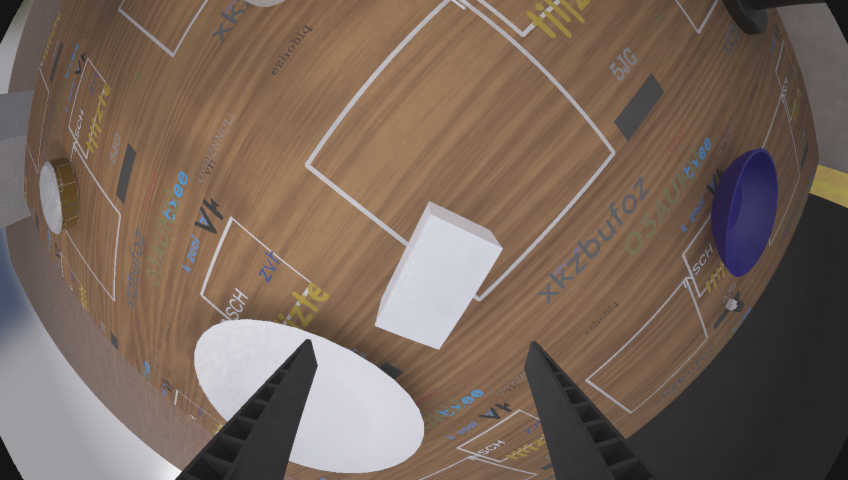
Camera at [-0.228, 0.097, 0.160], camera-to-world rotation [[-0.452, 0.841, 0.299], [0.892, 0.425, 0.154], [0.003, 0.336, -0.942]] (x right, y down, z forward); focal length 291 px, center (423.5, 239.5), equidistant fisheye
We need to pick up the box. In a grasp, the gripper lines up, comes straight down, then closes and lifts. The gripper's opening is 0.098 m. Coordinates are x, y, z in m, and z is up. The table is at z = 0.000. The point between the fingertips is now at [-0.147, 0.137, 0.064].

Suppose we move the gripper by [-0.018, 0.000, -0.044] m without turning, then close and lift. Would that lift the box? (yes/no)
yes
